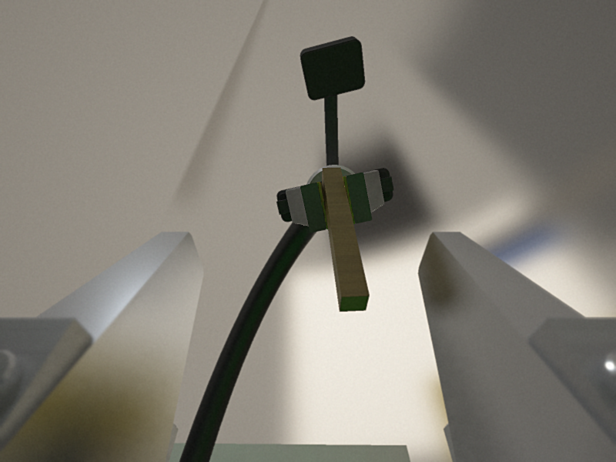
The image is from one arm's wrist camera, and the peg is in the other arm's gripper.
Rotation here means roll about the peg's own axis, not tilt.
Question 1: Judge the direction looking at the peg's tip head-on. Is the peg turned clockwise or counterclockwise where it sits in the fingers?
clockwise
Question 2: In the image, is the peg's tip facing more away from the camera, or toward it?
toward
